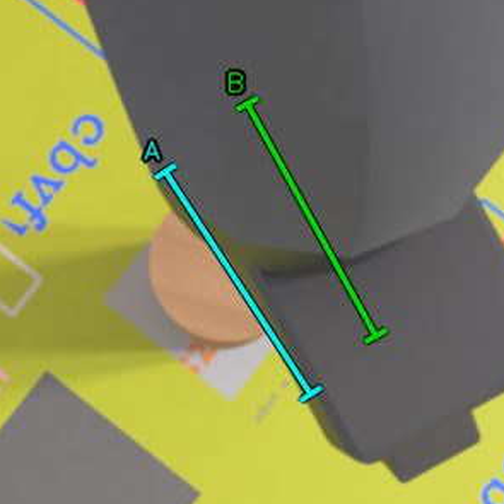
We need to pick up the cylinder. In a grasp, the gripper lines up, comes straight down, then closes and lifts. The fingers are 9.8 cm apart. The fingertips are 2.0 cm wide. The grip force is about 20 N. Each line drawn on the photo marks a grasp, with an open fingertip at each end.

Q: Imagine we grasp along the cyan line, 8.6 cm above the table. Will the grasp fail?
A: No.
